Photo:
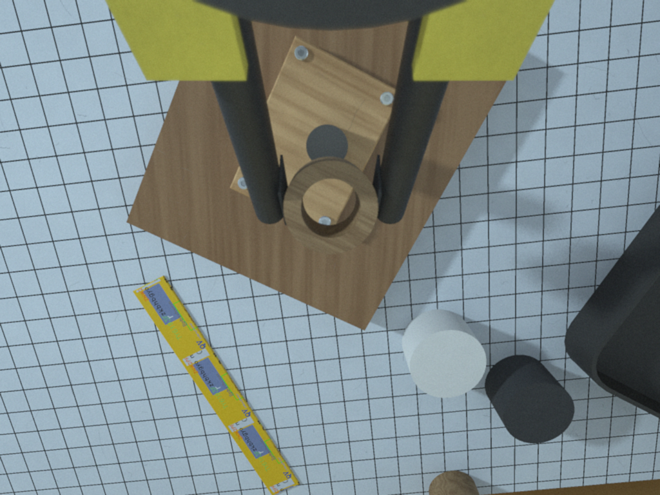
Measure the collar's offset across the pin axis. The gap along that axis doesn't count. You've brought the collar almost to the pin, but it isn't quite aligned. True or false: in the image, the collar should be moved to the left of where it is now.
True
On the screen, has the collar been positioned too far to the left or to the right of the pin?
It has been positioned too far to the right.
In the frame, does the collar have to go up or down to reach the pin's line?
It has to go up in the frame.
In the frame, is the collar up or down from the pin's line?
It's down from the line in the frame.
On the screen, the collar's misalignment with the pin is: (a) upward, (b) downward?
(b) downward
